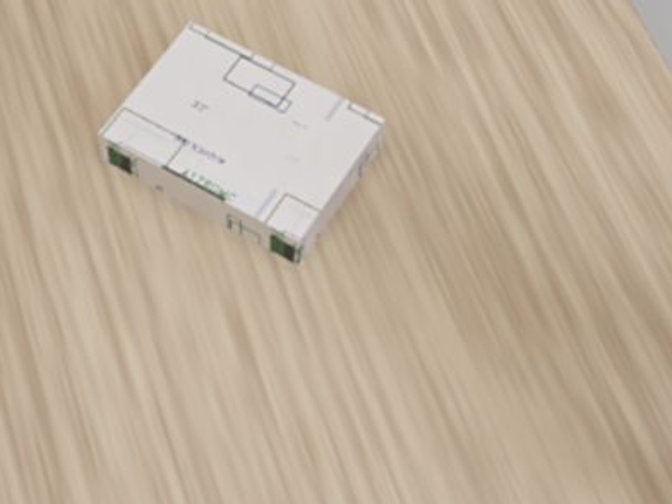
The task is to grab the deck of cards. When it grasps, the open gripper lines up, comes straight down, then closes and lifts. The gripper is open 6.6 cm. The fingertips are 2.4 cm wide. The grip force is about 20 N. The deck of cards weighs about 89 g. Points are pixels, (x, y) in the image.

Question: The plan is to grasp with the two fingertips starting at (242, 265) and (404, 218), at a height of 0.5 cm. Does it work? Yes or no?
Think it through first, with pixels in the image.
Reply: Way in: clear.
The fingers overlap it by 1.4 cm from their tips.
They meet a corner or a slope.
That's too steep for friction to hold.
Answer: No
